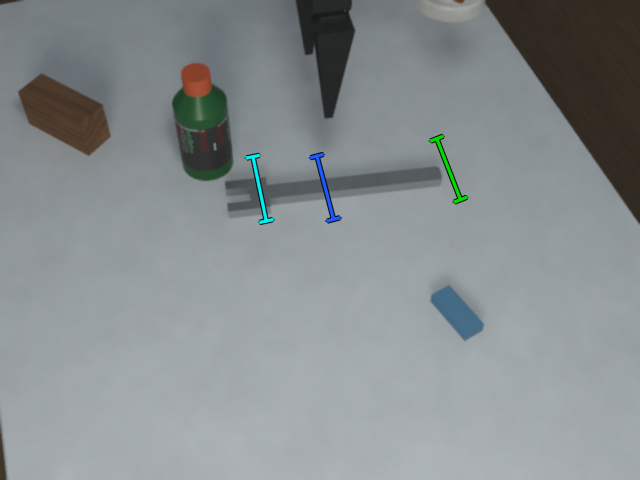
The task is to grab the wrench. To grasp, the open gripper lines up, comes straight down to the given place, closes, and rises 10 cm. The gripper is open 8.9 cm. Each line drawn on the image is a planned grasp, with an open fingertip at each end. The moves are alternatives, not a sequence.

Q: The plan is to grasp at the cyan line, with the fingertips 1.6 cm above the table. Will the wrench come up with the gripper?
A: No

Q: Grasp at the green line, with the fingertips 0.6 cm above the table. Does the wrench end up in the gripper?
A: No.

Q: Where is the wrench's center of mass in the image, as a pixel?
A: [324, 188]
